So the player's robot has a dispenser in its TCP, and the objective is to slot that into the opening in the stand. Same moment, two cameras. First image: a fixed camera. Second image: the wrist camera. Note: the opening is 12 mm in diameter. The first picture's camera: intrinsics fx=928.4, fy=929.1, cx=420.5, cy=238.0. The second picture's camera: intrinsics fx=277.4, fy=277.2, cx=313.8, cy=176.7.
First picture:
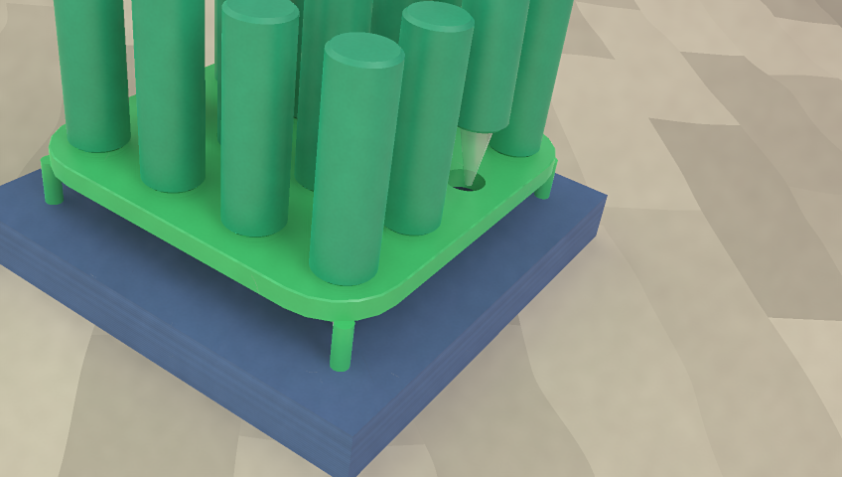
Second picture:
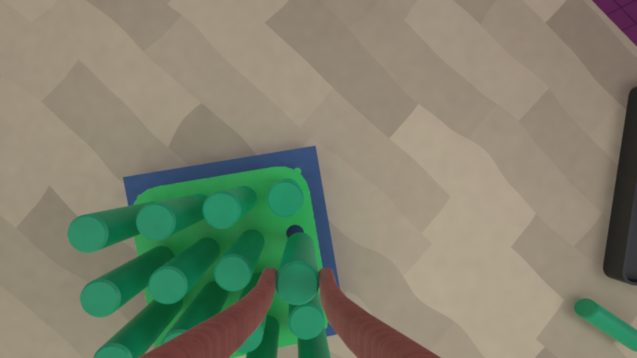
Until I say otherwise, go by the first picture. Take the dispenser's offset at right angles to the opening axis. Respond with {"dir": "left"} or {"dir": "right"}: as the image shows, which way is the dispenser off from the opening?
{"dir": "right"}
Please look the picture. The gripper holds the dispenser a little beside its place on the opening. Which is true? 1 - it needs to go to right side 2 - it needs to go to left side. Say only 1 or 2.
2
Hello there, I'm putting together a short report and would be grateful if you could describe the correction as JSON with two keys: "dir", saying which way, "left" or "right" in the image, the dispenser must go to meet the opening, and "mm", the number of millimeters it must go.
{"dir": "left", "mm": 1.1}
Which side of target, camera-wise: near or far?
Near.
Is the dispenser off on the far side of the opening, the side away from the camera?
No
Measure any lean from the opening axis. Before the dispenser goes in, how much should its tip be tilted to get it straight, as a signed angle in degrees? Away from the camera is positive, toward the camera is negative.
+2°
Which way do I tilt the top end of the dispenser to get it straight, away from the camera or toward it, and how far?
Toward the camera, 2 degrees
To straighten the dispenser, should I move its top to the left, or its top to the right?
Top to the right
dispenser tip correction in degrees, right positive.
-2
